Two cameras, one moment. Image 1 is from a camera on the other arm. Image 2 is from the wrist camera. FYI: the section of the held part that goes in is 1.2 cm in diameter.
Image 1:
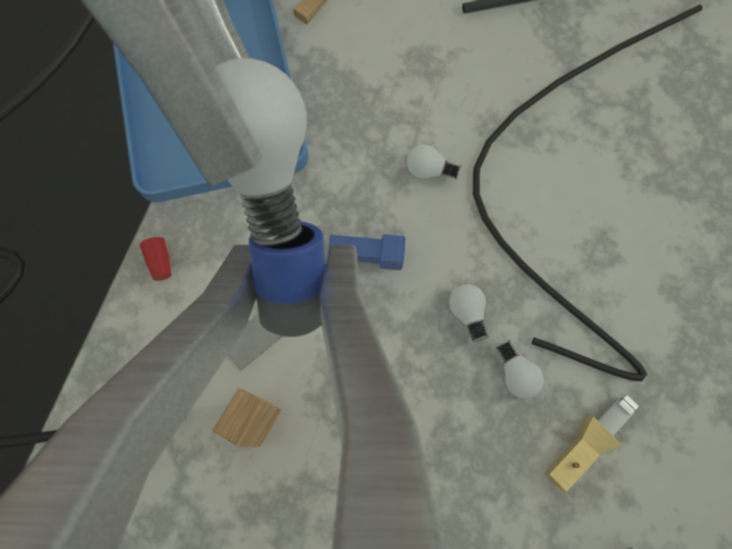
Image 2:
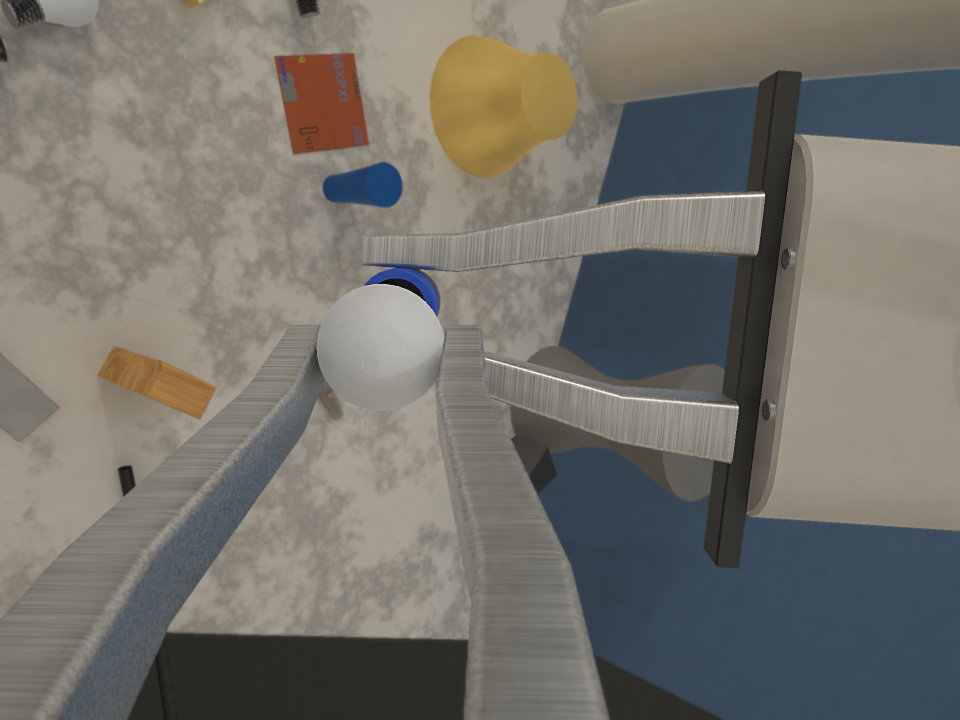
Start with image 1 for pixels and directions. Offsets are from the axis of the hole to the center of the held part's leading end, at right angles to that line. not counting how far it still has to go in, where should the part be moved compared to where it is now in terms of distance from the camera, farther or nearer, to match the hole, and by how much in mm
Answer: farther, 1 mm
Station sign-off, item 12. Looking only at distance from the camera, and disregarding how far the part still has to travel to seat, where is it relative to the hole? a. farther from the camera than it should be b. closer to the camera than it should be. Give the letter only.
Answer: b
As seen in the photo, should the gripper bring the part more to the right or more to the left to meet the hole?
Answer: It should bring it more to the right.
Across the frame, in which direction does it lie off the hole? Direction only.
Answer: left
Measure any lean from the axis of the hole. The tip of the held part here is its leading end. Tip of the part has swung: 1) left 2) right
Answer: 2
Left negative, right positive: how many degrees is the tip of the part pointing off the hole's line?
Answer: 7°
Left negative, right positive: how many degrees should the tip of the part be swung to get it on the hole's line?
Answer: -7°
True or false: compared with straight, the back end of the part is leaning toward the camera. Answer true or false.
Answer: false
